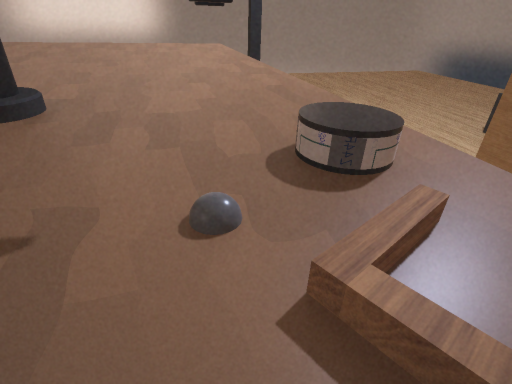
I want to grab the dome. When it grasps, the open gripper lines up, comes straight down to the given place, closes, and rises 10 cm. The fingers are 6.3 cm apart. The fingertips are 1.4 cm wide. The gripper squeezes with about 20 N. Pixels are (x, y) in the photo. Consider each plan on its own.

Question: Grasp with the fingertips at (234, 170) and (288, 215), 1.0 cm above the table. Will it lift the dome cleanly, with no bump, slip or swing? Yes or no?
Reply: No

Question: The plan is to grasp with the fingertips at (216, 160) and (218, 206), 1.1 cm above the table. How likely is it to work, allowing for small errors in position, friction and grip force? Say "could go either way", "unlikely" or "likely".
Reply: unlikely
